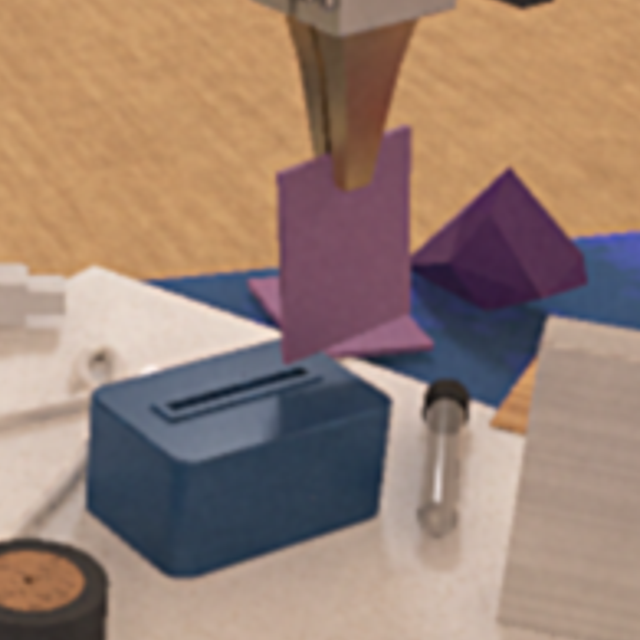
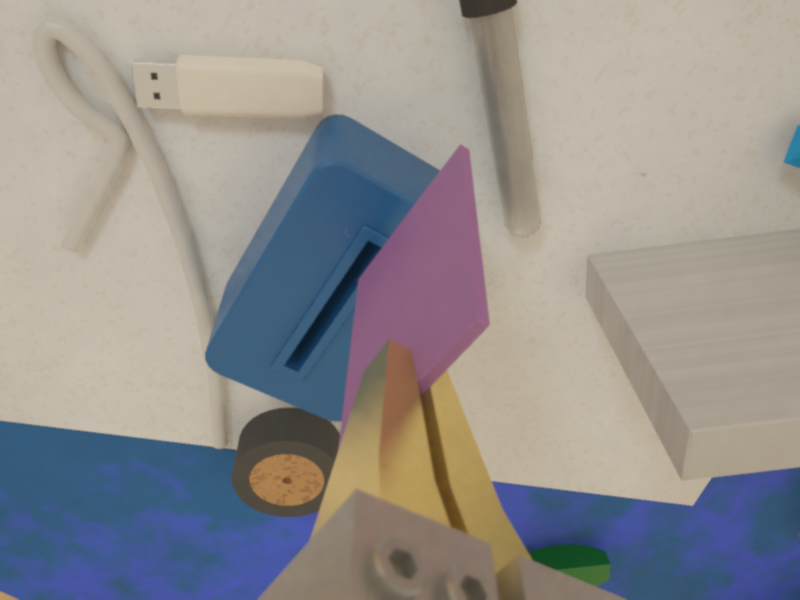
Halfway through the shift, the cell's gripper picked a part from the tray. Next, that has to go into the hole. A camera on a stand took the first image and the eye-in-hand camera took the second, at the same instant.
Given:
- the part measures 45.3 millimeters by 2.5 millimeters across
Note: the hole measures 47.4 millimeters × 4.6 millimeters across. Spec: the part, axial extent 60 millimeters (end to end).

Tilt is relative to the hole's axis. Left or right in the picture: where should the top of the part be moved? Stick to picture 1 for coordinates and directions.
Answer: Right
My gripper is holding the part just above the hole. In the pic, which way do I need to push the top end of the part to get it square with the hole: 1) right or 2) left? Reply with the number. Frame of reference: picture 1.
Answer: 1
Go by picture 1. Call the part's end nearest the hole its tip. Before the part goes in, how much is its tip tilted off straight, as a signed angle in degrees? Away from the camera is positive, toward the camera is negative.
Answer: +5°
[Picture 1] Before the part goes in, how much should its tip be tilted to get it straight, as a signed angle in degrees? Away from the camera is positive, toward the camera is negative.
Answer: -5°
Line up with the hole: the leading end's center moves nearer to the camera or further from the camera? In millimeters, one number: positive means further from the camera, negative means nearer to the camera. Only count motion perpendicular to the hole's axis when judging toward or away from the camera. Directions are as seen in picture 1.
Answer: -23.5
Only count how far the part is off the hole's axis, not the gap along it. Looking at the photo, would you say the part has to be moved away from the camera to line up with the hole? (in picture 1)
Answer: No
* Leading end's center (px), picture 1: (346, 338)
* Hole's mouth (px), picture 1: (238, 388)
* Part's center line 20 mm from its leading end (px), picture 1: (346, 277)
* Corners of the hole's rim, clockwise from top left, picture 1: (164, 404), (299, 366), (309, 373), (174, 411)
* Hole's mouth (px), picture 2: (330, 310)
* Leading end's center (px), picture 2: (409, 218)
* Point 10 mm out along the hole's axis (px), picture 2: (329, 331)
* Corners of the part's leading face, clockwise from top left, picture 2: (460, 143), (469, 149), (366, 282), (358, 278)
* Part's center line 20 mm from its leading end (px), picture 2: (408, 267)
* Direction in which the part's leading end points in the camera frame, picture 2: [0.02, -0.63, 0.78]
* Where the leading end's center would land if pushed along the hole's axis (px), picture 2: (408, 205)
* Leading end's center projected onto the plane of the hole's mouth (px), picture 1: (344, 361)
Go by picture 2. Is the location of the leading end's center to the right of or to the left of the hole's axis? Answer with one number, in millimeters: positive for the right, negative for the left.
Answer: 20.9
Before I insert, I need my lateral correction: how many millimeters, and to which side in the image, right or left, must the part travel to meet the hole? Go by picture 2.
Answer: 20.9 mm, left
